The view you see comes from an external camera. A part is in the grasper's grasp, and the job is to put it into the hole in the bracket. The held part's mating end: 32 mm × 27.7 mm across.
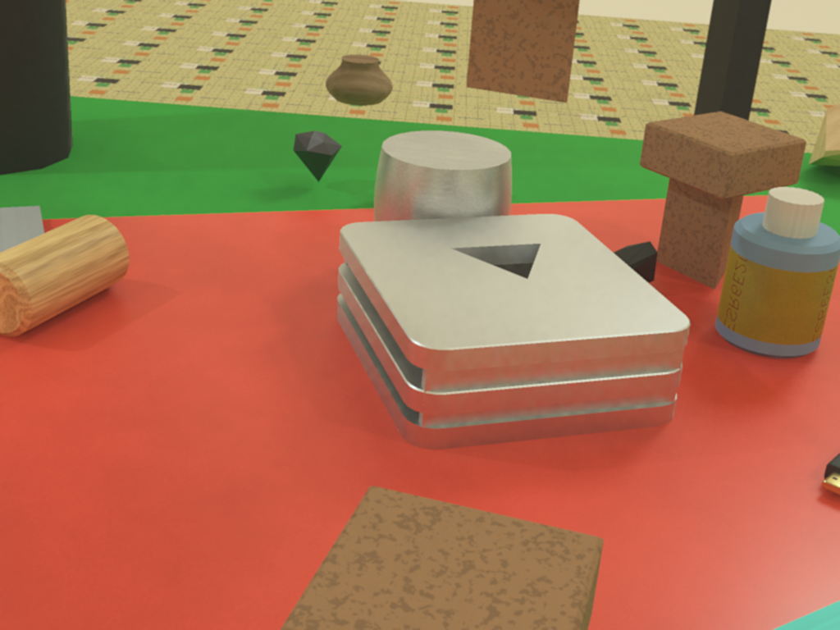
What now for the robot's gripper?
Turn the part 22° clockwise, as seen from its top. Then guide it straight in.
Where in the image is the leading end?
(524, 88)
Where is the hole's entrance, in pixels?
(506, 256)
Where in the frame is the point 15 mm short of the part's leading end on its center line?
(529, 40)
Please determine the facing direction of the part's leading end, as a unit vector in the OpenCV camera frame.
[-0.07, 0.90, 0.42]
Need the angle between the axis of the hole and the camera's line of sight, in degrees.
68
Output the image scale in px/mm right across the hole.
3.0
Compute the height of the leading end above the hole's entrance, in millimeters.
56.4
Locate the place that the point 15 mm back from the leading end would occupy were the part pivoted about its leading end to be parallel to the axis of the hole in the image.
(529, 40)
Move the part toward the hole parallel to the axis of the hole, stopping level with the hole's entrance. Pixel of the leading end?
(506, 256)
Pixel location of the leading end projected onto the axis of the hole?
(524, 88)
